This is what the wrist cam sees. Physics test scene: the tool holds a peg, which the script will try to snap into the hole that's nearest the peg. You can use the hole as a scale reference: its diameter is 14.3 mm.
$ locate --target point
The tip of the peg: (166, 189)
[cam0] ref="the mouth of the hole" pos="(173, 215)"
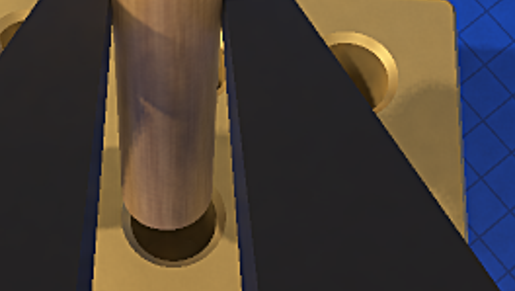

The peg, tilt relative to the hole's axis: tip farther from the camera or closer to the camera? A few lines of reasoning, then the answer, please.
If it were straight, the peg would be seen about 21° from end-on
It's seen about 33° from end-on
Its tail end leans 33 - 21 = 12° farther from the camera, so its tip points closer to the camera
Answer: Closer

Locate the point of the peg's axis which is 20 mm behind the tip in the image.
(166, 112)

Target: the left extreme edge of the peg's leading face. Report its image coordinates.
(121, 190)

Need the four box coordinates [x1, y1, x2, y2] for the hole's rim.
[130, 175, 216, 258]

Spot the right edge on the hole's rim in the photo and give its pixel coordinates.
(217, 215)

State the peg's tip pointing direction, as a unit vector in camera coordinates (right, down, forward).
[0.00, 0.69, 0.73]

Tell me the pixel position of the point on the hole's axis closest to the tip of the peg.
(173, 189)

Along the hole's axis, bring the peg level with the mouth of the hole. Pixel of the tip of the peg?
(167, 216)

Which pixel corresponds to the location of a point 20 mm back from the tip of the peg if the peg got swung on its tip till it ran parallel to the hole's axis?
(165, 137)
